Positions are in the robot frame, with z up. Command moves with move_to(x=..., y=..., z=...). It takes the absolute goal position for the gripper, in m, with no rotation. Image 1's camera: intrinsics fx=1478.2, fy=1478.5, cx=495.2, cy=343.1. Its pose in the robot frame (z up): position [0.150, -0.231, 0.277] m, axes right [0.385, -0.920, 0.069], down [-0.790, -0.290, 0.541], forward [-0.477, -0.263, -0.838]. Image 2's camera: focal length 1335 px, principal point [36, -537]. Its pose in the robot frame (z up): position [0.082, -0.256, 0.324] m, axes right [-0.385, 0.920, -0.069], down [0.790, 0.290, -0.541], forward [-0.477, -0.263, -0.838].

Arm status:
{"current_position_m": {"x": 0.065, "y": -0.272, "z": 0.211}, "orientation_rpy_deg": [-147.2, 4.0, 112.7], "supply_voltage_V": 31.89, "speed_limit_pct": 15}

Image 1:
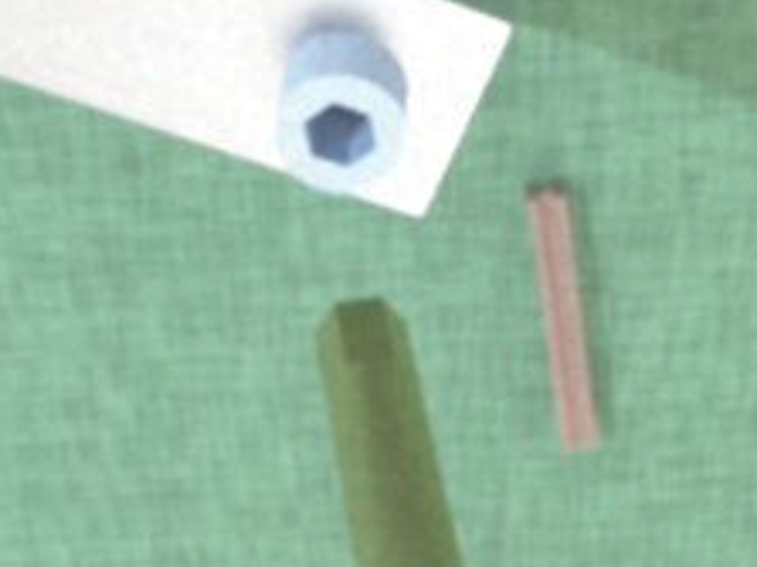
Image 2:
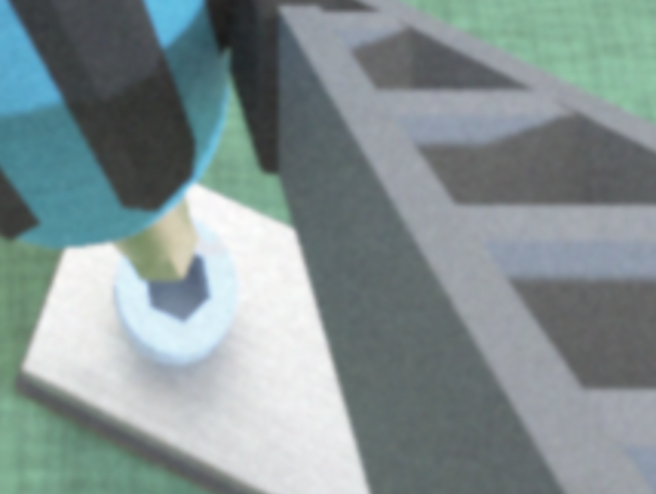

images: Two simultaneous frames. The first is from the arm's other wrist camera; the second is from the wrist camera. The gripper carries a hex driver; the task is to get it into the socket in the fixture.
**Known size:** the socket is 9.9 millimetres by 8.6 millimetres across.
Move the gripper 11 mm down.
move_to(x=0.065, y=-0.272, z=0.200)
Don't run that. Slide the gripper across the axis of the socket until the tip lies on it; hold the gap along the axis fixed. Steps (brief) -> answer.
Now at {"x": 0.065, "y": -0.272, "z": 0.211}
Move by {"x": -0.003, "y": 0.004, "z": 0.000}
x: 0.065 - 0.003 = 0.062
y: -0.272 + 0.004 = -0.268
z: 0.211 + 0.000 = 0.211
So: move_to(x=0.062, y=-0.268, z=0.211)
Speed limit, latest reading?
15%
